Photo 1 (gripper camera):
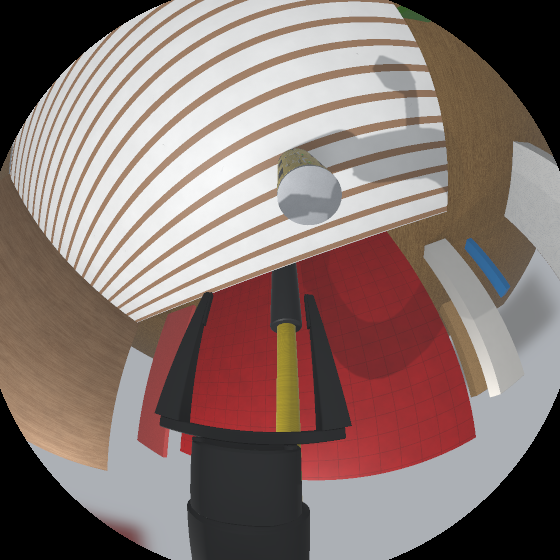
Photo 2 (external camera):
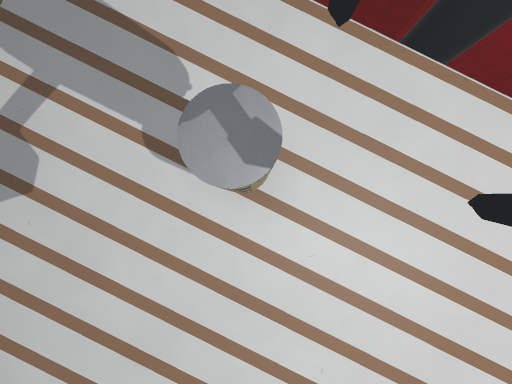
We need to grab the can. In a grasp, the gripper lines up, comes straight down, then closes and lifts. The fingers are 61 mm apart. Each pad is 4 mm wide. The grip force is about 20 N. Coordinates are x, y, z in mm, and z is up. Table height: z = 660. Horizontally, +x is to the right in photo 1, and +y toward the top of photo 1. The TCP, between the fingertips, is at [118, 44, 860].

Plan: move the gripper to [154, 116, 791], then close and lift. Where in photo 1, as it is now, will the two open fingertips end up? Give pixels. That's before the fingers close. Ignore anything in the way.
[267, 157] and [347, 164]

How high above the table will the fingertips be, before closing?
131 mm

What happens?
The fingers miss it, and close on air.
